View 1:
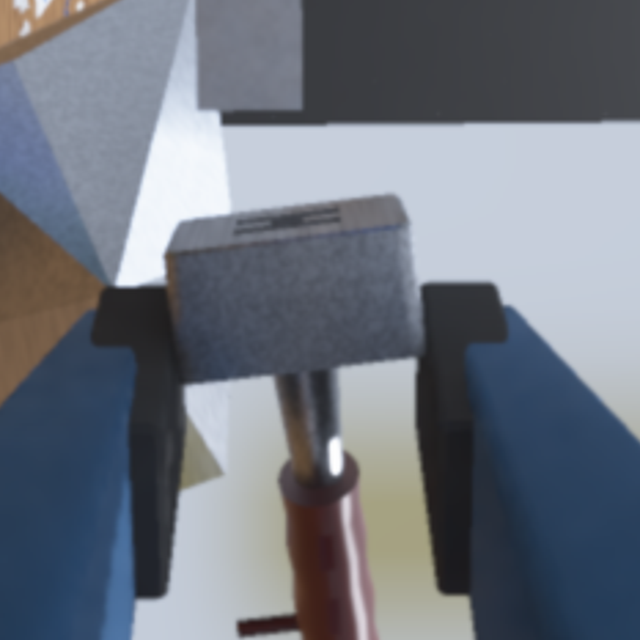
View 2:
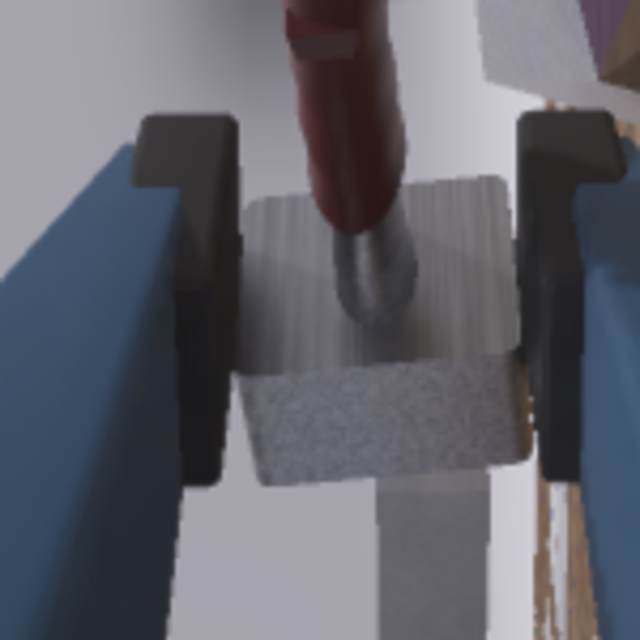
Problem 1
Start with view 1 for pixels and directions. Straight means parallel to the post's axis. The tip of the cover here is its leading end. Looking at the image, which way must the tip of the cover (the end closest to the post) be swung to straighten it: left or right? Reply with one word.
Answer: right
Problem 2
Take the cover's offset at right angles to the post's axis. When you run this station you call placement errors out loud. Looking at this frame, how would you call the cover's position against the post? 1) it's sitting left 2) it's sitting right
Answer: 2
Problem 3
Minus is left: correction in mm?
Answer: -2.6 mm
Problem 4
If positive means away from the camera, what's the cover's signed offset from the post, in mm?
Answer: -2.4 mm
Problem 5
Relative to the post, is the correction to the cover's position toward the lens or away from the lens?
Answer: Away from the lens
